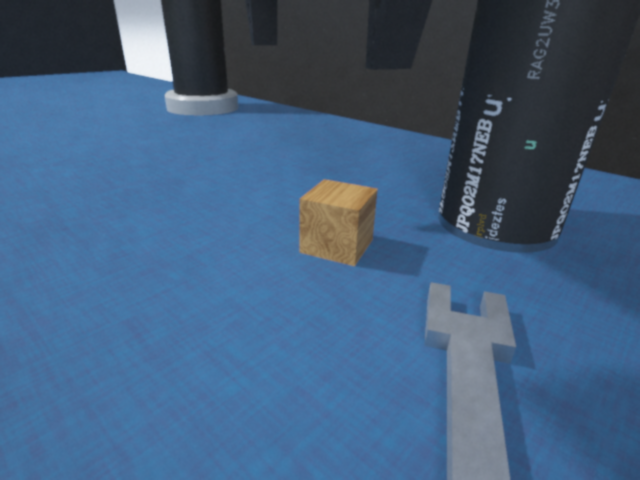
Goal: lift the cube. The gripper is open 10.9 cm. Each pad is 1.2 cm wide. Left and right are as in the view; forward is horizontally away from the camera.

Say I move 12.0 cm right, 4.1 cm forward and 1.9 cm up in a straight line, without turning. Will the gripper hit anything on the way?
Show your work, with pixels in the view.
Path of the gripper's tip: (308, 53) to (572, 8)
Height above the table: 9.1 cm to 11.0 cm
Nothing is in the way.
Answer: No
